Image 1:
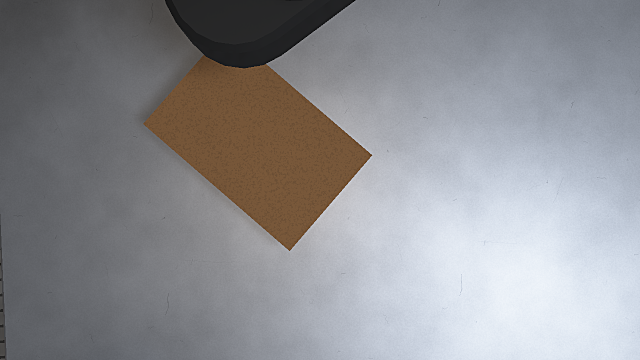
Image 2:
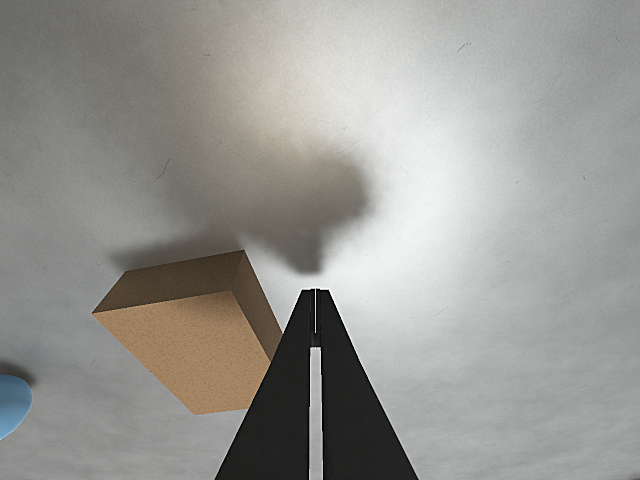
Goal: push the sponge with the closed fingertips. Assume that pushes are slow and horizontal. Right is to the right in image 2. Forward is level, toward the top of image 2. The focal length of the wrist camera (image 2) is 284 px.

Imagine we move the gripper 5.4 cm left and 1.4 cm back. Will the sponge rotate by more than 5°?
Yes.

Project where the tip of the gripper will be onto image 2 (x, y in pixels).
(221, 314)

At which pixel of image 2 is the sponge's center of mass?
(216, 342)

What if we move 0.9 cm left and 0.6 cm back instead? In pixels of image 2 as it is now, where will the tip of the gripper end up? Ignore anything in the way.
(299, 303)

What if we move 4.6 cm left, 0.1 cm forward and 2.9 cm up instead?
(215, 341)

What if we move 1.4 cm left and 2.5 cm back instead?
(292, 326)

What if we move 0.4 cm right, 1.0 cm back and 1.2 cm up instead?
(322, 326)
